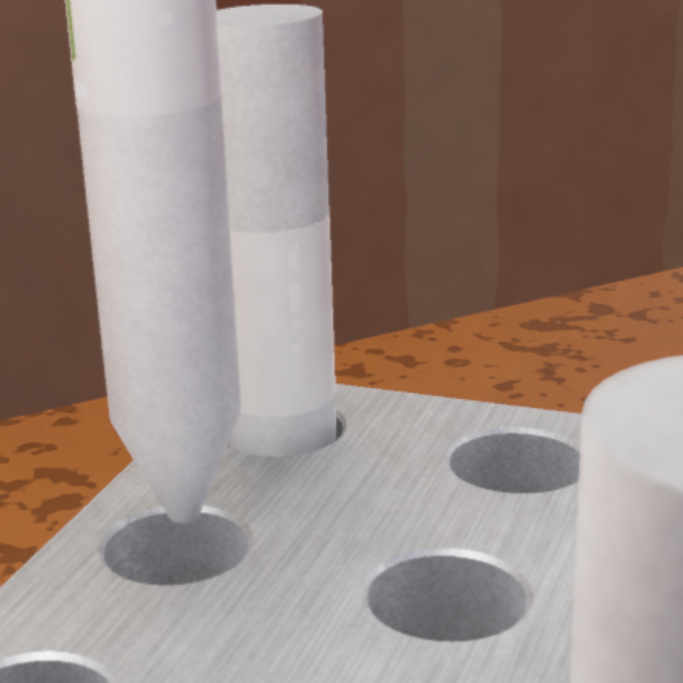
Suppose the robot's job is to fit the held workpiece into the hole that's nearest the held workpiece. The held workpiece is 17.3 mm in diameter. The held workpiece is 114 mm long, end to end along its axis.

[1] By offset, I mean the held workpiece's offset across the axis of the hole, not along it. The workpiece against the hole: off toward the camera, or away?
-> away
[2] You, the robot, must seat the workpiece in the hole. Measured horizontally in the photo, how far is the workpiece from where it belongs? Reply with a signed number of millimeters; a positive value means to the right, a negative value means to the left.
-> +1.4 mm
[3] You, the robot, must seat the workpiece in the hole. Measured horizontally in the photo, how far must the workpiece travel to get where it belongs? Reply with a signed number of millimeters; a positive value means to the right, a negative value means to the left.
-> -1.4 mm
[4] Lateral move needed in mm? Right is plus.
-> -1.4 mm
